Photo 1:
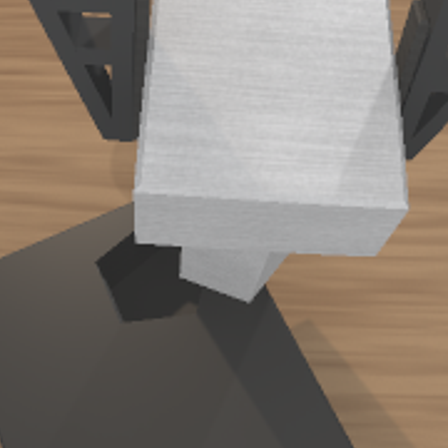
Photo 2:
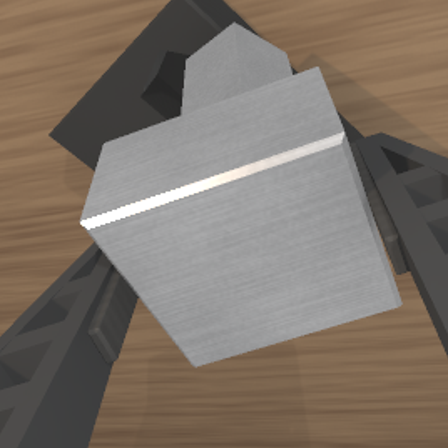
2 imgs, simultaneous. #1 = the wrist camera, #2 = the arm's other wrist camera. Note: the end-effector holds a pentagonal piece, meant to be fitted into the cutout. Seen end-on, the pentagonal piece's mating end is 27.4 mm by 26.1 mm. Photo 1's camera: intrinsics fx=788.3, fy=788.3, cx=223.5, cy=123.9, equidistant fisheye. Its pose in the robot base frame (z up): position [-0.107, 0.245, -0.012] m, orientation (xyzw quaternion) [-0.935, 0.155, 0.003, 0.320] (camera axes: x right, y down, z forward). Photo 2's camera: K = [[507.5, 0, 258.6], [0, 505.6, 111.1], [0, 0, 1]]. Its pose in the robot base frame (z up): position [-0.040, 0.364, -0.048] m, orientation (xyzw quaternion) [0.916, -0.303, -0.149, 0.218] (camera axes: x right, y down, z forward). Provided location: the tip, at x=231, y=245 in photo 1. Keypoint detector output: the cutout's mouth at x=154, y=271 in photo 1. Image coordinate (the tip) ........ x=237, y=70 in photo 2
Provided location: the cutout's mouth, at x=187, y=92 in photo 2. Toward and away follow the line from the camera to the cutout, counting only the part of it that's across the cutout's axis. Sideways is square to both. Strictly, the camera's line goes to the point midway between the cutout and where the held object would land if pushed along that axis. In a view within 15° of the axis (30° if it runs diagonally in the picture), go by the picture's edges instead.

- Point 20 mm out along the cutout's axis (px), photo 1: x=138, y=231
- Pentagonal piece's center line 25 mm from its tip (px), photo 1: x=243, y=201
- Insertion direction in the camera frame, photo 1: [0.10, 0.60, 0.80]
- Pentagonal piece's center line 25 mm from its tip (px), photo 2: x=242, y=119
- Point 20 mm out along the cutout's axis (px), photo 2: x=167, y=126
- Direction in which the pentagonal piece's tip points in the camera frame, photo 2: [-0.08, -0.53, 0.85]
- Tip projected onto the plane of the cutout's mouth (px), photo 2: x=240, y=64
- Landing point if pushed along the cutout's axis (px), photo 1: x=233, y=254

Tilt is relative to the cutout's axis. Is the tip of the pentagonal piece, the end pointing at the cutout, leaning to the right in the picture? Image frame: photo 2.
No

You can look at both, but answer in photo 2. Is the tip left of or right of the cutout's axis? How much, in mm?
10.0 mm right

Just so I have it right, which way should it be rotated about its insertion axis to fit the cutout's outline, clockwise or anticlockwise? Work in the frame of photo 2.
Anticlockwise

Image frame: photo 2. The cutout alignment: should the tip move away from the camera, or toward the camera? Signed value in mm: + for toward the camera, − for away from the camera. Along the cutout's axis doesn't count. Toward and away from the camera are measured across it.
-16.5

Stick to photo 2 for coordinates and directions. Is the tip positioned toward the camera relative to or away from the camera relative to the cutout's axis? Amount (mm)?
16.5 mm toward
